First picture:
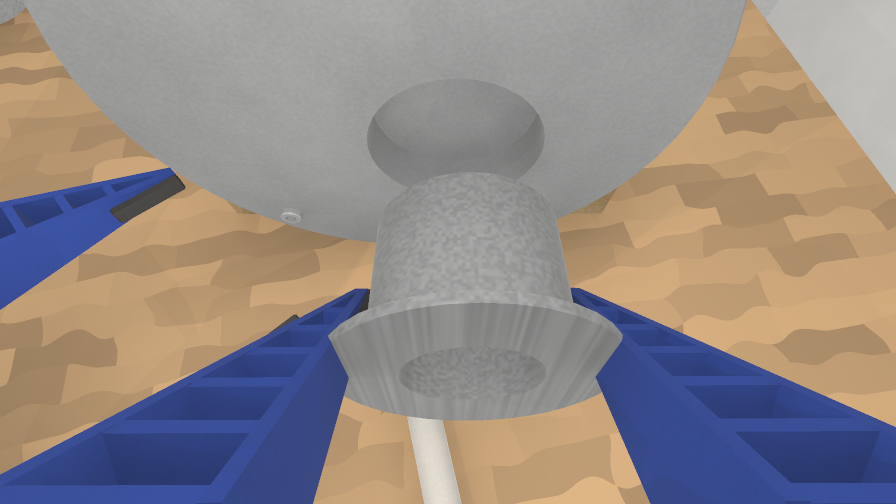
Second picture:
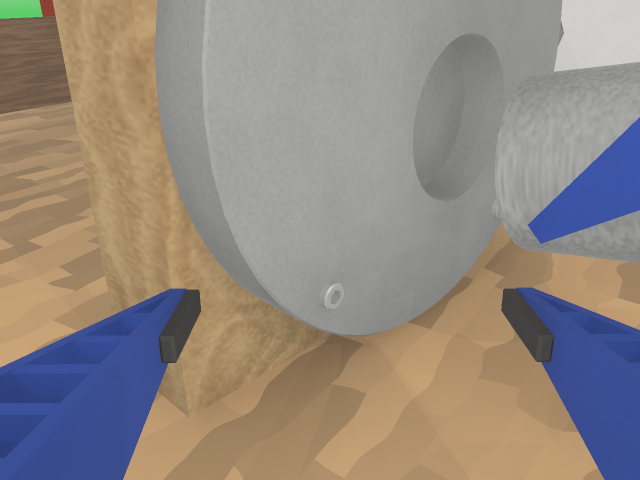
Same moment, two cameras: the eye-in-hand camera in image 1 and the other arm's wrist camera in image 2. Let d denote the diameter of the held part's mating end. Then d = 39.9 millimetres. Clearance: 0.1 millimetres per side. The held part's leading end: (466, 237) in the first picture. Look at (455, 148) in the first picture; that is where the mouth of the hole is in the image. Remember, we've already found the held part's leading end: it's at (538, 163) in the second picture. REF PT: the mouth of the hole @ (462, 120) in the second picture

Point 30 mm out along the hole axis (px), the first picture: (457, 268)
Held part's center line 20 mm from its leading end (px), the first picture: (469, 317)
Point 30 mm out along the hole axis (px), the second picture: (587, 141)
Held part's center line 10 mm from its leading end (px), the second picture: (583, 163)
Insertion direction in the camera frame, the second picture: [-0.72, -0.28, 0.64]
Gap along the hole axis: 19.3 mm
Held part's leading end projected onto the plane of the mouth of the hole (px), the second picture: (464, 149)
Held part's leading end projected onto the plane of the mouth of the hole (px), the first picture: (465, 167)
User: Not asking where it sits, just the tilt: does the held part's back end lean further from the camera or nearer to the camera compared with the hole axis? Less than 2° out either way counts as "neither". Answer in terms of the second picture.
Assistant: Nearer
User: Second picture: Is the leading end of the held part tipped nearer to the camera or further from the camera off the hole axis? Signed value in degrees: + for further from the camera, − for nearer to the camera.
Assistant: 3
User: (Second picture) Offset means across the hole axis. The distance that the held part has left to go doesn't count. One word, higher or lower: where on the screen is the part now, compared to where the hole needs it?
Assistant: lower
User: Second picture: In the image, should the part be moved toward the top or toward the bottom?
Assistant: Top
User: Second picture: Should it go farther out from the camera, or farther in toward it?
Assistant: Farther in toward the camera, 4.3 mm.
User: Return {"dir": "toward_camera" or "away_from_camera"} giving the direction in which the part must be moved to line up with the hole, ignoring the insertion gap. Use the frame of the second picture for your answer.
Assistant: {"dir": "toward_camera"}
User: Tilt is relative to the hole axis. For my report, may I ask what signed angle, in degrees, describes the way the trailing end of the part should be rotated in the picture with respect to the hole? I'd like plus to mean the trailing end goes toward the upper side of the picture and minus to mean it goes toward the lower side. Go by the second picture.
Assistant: -11°
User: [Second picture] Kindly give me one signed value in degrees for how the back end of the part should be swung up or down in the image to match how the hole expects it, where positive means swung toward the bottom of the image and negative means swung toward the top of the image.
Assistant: +11°
